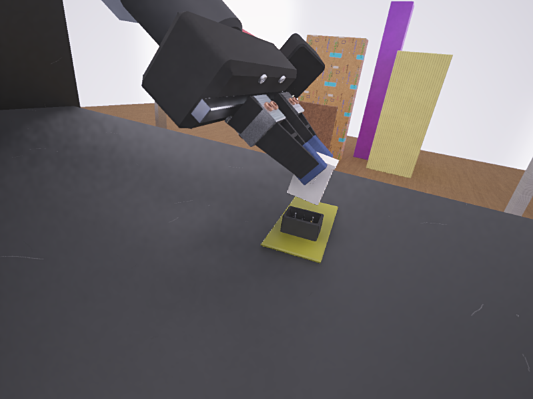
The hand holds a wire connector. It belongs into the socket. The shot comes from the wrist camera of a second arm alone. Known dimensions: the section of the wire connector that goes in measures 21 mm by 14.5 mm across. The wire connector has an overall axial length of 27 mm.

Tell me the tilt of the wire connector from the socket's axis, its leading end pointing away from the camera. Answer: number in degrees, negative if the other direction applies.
1
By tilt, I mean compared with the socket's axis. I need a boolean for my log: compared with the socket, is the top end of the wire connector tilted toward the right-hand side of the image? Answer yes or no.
yes
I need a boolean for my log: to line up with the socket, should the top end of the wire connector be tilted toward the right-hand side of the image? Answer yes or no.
no
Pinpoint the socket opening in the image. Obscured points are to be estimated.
(303, 215)
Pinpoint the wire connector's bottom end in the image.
(304, 195)
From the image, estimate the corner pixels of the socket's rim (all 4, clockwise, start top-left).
(291, 206), (321, 214), (317, 224), (285, 215)
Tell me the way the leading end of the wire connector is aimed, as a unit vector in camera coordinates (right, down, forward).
[-0.27, 0.85, 0.45]
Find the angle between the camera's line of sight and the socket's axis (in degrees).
63°
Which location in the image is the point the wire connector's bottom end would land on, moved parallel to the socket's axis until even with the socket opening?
(301, 214)
